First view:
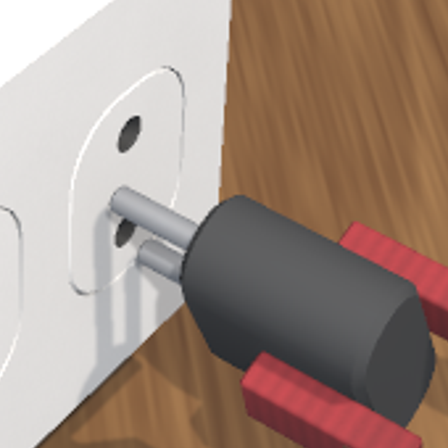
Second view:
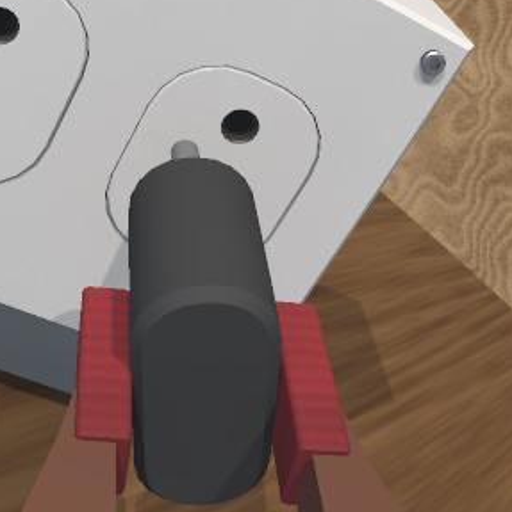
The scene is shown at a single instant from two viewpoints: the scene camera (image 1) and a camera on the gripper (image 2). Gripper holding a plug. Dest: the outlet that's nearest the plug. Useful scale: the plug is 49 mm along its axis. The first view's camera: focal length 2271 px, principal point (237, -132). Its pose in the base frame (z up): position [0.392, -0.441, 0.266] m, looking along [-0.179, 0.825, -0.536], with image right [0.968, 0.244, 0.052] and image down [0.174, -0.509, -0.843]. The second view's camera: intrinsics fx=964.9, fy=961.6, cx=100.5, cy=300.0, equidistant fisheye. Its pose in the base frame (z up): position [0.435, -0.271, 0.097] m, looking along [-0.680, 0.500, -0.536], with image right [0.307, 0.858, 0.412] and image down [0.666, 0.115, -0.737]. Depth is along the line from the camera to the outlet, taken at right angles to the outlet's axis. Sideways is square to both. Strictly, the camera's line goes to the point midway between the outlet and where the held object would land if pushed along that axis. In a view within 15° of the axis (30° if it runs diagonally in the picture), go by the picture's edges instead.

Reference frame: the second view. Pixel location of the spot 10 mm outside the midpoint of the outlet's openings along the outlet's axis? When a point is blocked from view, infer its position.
(218, 205)

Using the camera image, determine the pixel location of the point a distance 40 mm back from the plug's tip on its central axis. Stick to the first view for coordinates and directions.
(350, 342)

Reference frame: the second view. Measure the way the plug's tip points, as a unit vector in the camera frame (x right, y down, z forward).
[0.02, -0.61, 0.79]

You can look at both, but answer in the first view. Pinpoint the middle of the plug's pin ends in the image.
(130, 223)

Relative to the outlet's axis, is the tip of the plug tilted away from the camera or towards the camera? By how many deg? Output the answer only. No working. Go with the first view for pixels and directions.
towards, 1°

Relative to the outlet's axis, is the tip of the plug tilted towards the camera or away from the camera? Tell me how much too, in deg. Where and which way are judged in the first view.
towards, 1°

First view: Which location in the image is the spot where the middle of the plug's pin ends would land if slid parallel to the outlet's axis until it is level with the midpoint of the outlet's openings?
(117, 217)

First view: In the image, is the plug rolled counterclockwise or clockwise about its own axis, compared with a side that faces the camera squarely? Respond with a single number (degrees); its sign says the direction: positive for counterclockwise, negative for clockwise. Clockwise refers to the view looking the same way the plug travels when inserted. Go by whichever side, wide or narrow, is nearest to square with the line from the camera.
-15

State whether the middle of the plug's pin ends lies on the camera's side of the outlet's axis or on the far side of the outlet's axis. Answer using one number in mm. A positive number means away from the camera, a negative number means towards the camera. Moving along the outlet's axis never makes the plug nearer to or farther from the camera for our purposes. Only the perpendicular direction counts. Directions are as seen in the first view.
+2.1

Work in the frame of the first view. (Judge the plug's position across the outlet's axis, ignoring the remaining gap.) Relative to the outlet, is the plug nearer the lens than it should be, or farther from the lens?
Farther

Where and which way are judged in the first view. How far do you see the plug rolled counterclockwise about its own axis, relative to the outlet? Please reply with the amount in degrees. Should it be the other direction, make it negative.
+27

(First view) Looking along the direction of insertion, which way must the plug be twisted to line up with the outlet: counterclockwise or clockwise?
clockwise

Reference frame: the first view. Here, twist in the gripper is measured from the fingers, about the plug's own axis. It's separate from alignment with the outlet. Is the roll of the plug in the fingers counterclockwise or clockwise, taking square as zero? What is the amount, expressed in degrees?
counterclockwise, 8°

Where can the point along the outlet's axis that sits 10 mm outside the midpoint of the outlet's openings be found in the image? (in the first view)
(180, 208)

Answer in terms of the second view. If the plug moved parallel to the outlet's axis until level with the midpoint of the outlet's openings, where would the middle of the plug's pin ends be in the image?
(183, 194)

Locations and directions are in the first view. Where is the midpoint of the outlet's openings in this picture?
(127, 182)

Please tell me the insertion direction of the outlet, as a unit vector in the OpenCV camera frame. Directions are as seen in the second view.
[0.00, -0.59, 0.81]

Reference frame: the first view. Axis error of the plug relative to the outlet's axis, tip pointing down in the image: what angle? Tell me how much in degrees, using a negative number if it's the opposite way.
-1

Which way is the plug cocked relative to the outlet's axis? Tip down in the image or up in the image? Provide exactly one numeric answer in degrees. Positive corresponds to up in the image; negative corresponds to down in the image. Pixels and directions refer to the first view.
+1

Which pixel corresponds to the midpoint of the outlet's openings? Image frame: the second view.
(212, 174)

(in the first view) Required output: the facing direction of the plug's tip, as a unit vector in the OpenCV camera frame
[-0.82, -0.37, 0.43]

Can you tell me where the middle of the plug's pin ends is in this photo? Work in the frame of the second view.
(184, 201)

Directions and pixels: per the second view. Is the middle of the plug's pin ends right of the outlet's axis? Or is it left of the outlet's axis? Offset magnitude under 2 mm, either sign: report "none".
left

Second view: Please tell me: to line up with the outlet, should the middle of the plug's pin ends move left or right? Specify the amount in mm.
right, 5.2 mm

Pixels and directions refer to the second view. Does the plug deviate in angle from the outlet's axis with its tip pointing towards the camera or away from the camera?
towards
